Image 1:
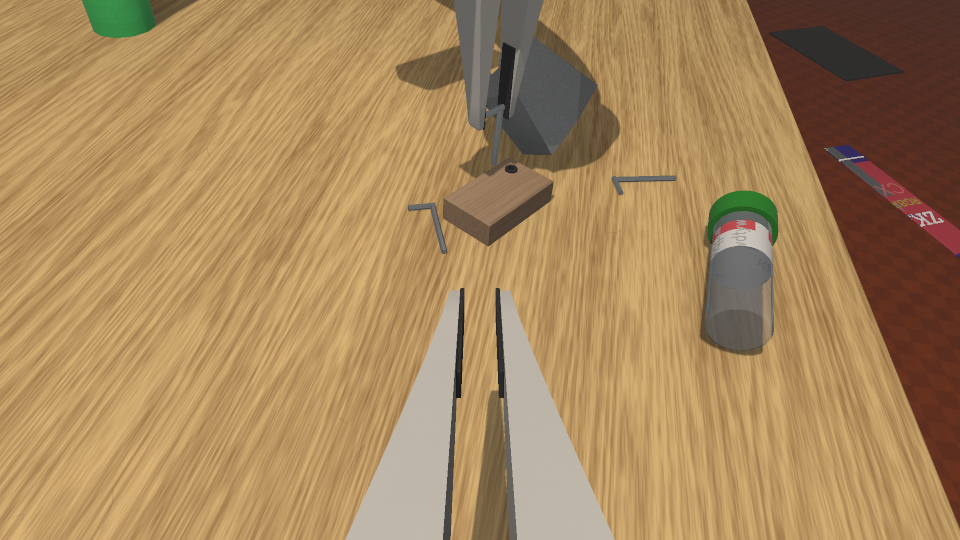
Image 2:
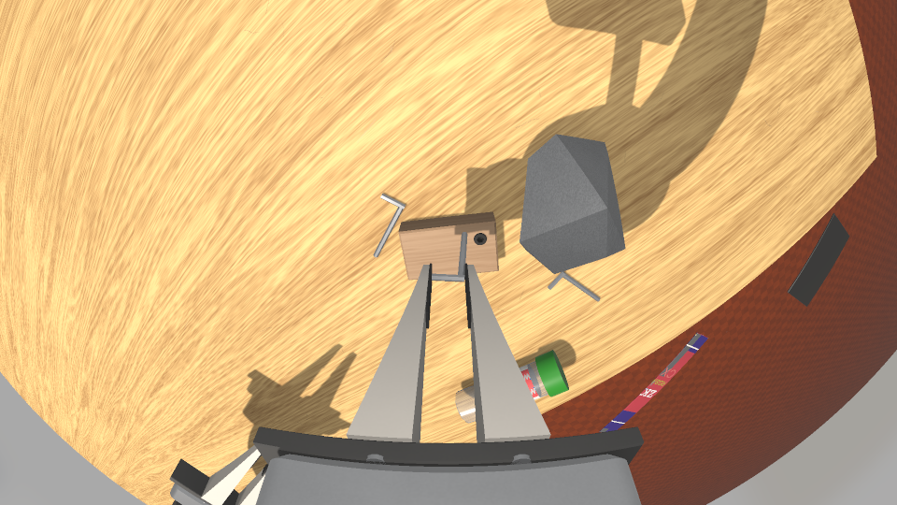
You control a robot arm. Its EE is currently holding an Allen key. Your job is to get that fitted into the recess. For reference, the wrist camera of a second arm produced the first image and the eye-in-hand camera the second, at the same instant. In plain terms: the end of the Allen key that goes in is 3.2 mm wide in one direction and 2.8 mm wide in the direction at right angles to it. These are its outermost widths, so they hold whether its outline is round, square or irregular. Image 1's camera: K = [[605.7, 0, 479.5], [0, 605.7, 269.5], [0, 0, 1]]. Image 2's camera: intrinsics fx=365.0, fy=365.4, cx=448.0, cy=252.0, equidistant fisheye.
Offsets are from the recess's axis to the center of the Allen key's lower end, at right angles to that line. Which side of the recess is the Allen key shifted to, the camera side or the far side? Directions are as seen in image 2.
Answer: The camera side, 6.4 mm.
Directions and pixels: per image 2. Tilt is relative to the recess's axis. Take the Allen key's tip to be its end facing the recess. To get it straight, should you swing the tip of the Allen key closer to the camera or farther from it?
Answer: farther
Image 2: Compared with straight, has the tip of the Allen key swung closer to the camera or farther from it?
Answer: closer
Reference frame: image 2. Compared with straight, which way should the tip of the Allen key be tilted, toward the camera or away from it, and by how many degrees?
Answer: Away from the camera, 6°
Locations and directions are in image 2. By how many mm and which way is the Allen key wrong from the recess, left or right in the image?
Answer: 8.1 mm left
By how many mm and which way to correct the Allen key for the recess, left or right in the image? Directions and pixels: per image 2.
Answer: 8.1 mm right
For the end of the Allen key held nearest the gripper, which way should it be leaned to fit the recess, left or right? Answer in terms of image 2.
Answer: right
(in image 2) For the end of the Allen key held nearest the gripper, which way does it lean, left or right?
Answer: left
